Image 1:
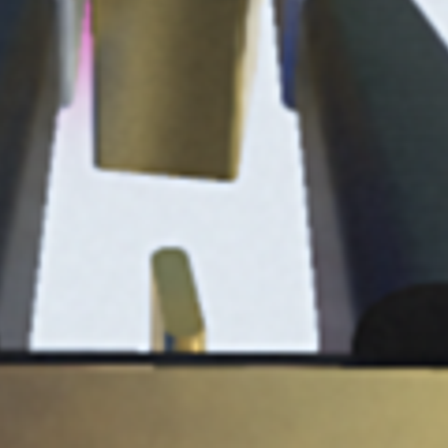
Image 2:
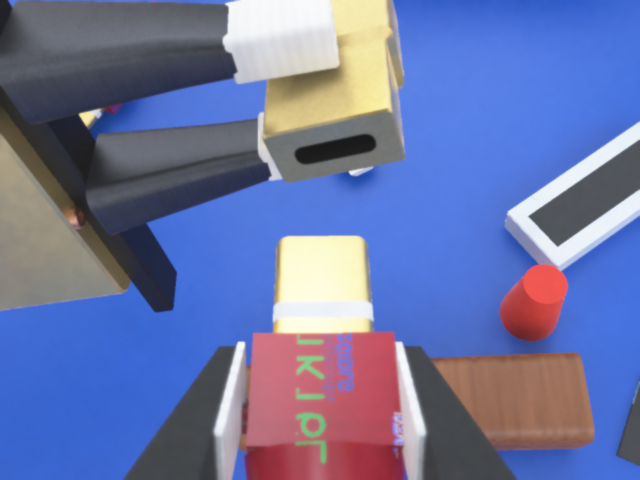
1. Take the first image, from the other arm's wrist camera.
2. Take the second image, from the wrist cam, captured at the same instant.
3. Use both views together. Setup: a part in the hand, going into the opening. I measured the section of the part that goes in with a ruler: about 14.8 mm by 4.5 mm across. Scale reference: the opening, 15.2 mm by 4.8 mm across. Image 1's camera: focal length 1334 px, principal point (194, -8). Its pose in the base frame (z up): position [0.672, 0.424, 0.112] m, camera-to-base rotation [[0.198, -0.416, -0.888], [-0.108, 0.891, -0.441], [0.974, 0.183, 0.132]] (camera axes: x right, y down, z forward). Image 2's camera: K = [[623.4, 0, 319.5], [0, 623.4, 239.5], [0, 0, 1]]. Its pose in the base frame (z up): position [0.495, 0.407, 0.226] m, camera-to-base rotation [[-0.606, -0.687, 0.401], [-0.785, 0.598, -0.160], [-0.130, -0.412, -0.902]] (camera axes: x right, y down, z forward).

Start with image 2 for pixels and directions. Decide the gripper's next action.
Roll the part 17° counterclockwise, as seen from its tail end. Move the part 2 mm right. Then guide it straight in.
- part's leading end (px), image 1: (177, 289)
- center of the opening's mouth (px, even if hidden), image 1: (181, 108)
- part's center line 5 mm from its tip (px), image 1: (176, 326)
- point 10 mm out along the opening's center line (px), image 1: (179, 191)
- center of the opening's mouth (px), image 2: (335, 149)
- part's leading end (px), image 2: (322, 244)
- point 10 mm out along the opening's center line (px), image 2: (335, 191)
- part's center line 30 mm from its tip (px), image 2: (324, 424)
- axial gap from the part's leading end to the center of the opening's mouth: 21 mm
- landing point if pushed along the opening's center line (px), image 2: (321, 151)
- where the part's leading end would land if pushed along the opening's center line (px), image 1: (181, 122)
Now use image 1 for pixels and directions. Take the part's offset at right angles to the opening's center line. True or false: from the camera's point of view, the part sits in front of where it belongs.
True
